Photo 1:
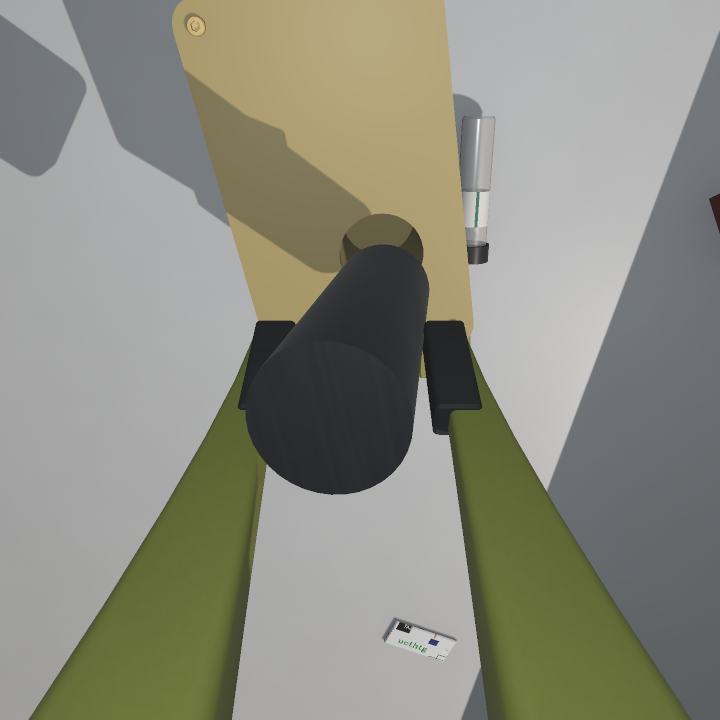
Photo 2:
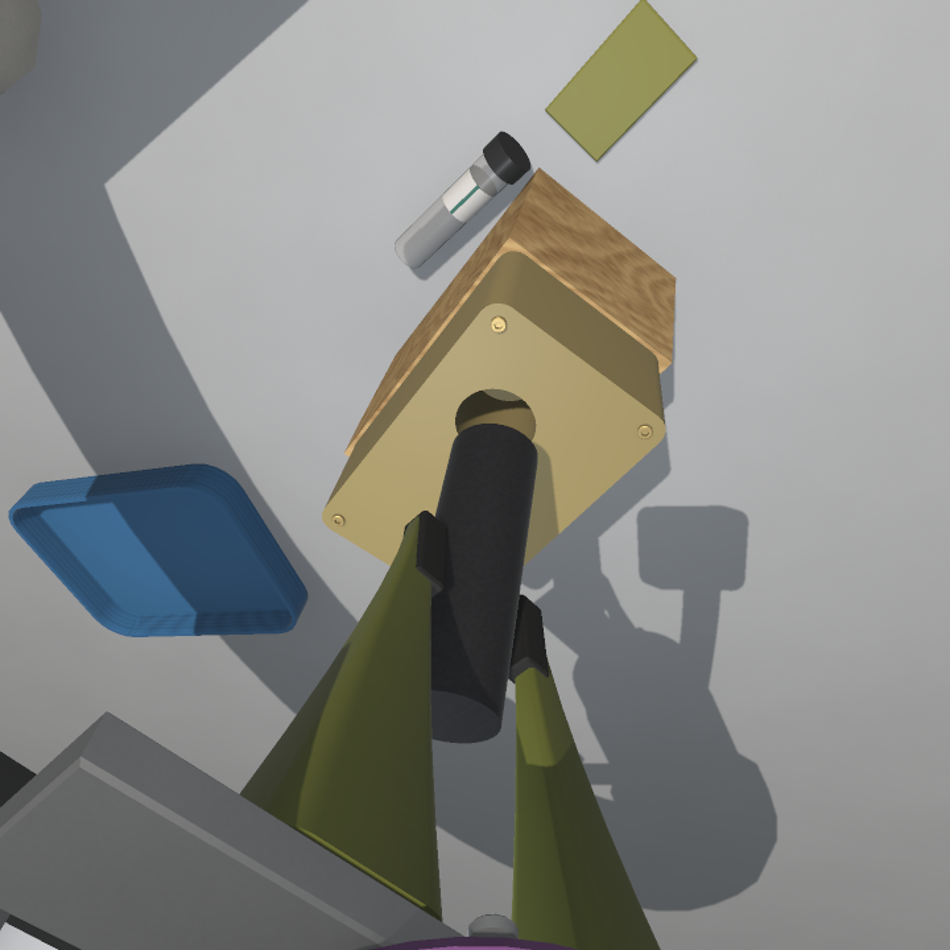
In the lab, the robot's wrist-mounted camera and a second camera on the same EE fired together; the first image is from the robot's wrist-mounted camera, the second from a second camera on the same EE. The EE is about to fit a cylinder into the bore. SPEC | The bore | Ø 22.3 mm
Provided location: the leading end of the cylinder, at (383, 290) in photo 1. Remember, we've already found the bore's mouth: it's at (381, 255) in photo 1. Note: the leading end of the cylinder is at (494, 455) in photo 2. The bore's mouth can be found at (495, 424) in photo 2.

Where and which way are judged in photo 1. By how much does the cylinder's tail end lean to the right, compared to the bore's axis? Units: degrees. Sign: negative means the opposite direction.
-7

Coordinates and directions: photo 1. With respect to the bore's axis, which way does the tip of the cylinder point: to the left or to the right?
right

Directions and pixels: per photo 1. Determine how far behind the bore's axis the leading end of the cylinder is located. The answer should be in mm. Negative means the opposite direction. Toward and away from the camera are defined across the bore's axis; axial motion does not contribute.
2.6

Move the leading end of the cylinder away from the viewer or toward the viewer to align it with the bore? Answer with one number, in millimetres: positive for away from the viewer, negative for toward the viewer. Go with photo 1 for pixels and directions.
-2.6

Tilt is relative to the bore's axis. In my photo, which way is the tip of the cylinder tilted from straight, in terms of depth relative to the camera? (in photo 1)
Away from the camera

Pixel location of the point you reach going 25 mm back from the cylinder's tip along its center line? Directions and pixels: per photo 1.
(370, 319)

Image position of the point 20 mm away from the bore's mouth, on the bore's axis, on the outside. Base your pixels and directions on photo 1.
(384, 284)

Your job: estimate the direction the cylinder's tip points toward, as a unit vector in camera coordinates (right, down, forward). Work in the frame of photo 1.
[0.14, -0.35, 0.93]

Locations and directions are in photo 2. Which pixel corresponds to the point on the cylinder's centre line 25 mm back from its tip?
(480, 531)

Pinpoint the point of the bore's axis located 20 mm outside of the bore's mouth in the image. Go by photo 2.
(485, 465)

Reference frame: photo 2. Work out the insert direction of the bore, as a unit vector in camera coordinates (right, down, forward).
[0.14, -0.57, 0.81]

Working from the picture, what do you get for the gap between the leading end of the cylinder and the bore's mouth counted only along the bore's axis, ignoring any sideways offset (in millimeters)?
17.4

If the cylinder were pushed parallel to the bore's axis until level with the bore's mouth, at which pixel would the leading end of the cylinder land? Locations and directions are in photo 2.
(502, 419)

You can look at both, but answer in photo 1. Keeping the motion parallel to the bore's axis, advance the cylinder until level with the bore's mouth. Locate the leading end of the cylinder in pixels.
(381, 264)
